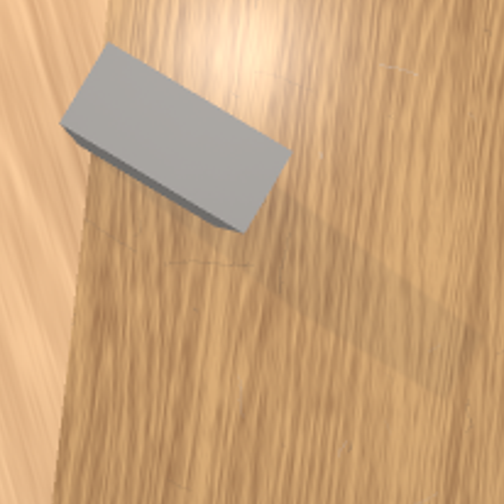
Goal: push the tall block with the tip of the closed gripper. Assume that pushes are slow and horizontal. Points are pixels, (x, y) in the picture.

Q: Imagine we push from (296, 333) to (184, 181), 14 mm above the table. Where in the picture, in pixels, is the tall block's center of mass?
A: (169, 147)

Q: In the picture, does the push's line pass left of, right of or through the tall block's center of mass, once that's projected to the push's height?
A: Through it

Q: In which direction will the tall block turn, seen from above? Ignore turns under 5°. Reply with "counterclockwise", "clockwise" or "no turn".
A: no turn
